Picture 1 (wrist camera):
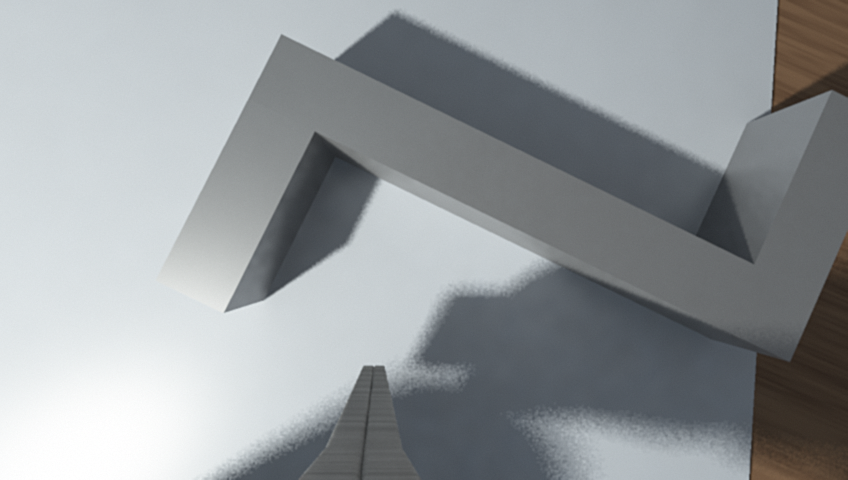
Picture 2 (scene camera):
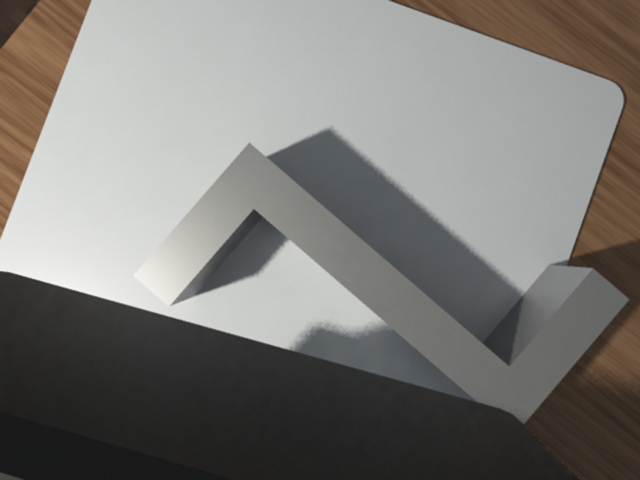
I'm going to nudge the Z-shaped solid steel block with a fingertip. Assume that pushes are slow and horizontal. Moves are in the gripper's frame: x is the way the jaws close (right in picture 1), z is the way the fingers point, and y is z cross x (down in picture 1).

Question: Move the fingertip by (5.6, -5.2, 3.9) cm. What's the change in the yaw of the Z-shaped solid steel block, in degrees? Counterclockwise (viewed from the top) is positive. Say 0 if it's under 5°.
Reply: 0
